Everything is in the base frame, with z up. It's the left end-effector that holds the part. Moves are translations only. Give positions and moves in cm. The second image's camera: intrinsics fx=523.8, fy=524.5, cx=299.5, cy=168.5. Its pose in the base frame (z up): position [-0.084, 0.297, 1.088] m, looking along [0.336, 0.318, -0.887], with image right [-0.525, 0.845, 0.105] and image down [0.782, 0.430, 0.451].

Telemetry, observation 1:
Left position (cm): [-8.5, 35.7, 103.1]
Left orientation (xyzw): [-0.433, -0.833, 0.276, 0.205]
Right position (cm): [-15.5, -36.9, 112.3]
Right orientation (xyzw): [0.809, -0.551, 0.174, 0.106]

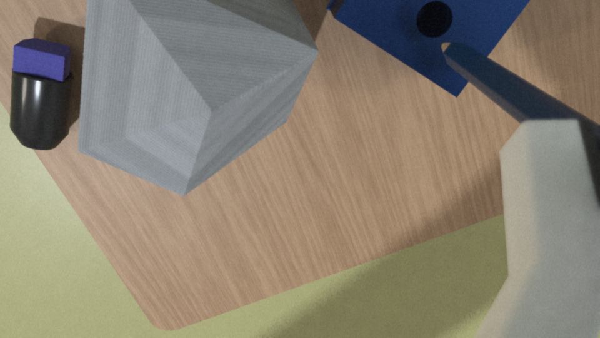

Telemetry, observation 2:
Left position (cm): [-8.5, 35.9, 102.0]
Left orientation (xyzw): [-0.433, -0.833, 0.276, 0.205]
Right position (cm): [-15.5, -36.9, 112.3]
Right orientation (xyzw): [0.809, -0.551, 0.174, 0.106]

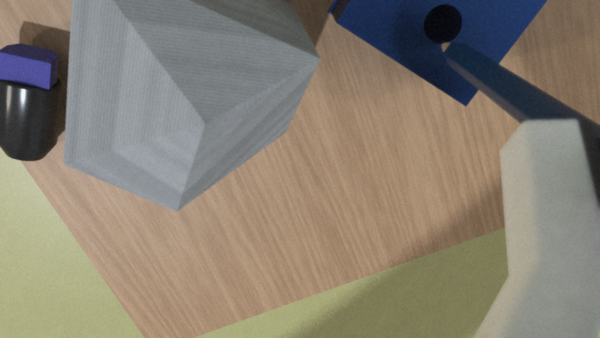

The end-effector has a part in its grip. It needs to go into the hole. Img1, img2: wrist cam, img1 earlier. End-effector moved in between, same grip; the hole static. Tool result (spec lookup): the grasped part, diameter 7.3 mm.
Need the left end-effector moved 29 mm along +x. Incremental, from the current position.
[2.9, 0.0, 0.0]
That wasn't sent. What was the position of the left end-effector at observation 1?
[-8.5, 35.7, 103.1]
